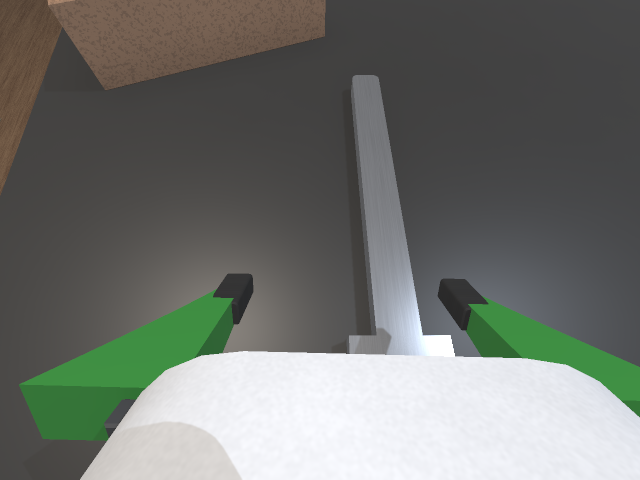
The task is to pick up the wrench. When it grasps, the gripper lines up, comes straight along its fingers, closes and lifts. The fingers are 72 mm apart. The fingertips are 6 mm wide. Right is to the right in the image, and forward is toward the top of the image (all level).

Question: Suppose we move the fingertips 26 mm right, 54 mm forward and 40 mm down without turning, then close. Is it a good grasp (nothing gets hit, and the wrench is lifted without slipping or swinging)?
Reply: Yes.

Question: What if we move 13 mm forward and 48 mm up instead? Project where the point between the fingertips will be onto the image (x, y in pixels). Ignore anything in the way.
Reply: (359, 176)

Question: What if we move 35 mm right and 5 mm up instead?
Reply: (440, 281)

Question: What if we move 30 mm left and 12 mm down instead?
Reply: (272, 295)

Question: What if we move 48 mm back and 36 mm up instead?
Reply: (372, 449)

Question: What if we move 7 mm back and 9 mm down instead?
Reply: (344, 311)

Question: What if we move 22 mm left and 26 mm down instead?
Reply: (292, 305)
